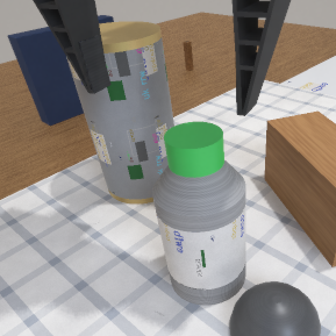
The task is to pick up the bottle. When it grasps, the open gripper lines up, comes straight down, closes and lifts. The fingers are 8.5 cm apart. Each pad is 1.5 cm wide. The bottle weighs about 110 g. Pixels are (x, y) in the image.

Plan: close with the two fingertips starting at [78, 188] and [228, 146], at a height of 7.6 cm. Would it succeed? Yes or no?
No
